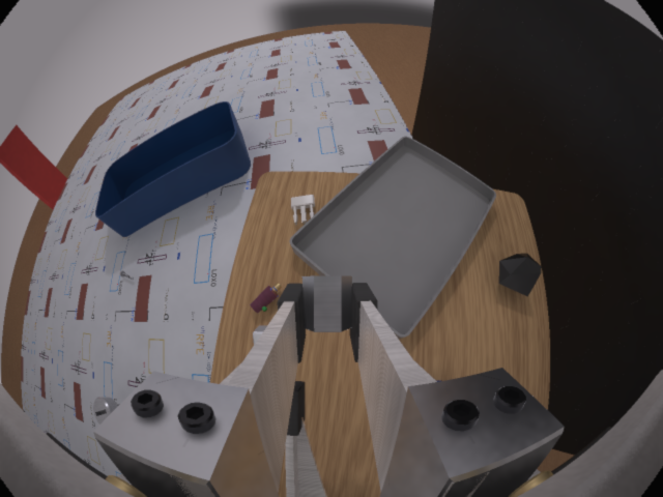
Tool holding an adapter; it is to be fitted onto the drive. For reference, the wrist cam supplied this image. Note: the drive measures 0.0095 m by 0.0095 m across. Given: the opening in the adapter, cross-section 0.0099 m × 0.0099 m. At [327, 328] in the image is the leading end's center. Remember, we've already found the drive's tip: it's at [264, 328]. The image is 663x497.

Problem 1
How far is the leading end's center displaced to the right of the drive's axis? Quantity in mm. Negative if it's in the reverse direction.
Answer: 27.7
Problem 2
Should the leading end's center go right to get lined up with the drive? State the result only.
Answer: no
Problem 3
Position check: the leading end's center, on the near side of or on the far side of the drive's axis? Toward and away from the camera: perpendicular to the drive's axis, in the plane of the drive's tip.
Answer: near side
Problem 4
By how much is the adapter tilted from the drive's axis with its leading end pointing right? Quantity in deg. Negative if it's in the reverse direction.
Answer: -2
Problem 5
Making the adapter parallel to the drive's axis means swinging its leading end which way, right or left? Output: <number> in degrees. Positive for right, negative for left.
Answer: 2
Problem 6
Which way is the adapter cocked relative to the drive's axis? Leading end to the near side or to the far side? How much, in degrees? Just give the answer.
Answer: 10° to the near side
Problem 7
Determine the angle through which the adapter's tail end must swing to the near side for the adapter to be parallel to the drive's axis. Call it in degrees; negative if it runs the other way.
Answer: 10
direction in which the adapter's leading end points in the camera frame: [0.01, 0.99, -0.12]
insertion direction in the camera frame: [0.01, 1.00, 0.06]
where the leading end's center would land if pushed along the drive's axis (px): [327, 334]
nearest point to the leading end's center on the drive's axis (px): [264, 322]
